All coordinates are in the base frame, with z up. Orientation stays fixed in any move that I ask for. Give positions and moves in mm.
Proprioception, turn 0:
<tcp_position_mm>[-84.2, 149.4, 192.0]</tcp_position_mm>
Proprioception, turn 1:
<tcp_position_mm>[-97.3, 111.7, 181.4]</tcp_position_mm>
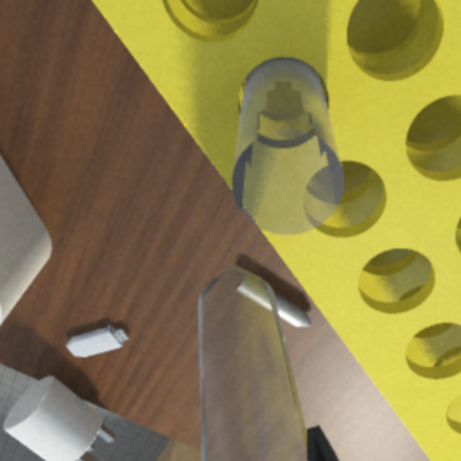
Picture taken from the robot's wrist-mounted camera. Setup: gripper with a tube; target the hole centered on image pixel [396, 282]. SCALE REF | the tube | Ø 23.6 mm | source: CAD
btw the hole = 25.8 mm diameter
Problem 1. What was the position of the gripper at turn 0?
[-84.2, 149.4, 192.0]

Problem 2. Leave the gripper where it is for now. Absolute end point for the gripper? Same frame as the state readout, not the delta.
[-97.3, 111.7, 181.4]
